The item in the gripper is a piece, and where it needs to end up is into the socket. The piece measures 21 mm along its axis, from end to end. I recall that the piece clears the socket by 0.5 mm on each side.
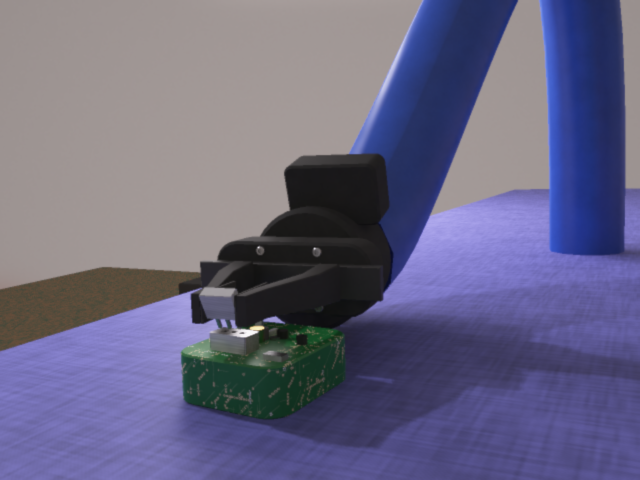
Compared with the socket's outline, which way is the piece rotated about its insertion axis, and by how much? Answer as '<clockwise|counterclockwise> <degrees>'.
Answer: counterclockwise 9

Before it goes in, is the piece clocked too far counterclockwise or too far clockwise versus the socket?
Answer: counterclockwise

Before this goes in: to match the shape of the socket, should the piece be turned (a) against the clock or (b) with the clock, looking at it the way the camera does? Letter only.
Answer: b

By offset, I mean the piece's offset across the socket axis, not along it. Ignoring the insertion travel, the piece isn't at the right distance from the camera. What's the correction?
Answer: Move it farther from the camera.

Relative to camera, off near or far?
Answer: Near

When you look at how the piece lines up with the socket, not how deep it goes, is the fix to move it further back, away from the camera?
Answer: Yes

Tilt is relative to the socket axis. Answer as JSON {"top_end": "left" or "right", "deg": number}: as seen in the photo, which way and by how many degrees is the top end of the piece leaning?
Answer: {"top_end": "left", "deg": 13}

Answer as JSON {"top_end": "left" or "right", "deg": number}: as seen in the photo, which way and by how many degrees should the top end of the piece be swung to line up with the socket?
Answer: {"top_end": "right", "deg": 13}

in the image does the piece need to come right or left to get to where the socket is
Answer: right

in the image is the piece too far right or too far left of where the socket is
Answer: too far left

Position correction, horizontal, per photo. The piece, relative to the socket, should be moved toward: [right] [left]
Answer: Right

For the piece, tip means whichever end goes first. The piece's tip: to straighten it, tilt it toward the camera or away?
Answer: Toward, by 24°.

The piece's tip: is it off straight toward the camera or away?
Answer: Away, by 24°.
